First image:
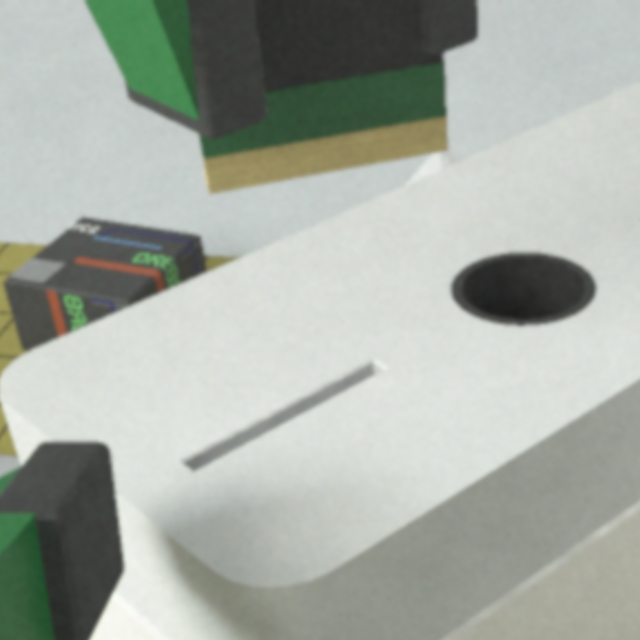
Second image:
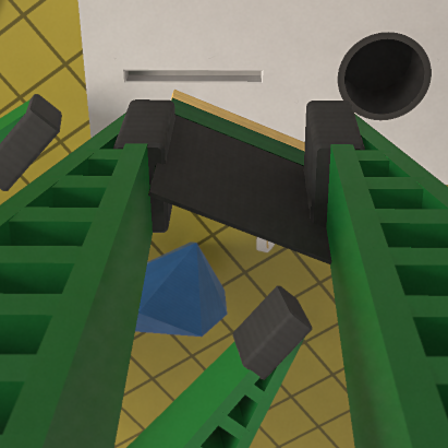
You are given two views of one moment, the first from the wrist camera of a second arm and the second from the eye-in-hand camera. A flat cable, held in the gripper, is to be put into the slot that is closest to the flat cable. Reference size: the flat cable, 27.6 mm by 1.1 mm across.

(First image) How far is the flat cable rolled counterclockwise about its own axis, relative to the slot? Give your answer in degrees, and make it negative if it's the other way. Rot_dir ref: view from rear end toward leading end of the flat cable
-23.6
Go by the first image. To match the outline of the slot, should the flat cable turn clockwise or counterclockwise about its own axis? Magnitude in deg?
23.6° counterclockwise
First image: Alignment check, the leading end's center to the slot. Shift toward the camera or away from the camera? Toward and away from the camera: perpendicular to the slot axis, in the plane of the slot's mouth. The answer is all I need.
toward
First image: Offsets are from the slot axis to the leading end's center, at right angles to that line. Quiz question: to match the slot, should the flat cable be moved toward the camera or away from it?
Toward it
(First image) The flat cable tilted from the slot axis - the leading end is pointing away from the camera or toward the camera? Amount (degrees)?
0.0°
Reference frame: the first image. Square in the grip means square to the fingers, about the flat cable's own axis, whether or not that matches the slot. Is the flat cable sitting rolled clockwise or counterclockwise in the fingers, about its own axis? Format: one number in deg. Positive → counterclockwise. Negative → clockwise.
-23.6
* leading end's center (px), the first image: [330, 170]
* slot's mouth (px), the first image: [288, 412]
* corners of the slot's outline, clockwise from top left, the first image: [182, 460], [372, 360], [385, 367], [194, 469]
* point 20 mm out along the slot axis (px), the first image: [267, 261]
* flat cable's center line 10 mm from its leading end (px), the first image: [321, 81]
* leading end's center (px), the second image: [244, 120]
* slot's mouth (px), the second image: [193, 76]
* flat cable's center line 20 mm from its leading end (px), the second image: [243, 171]
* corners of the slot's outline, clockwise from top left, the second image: [124, 70], [261, 71], [261, 82], [125, 81]
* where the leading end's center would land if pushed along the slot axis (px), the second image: [245, 69]
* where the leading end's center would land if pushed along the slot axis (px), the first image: [350, 370]
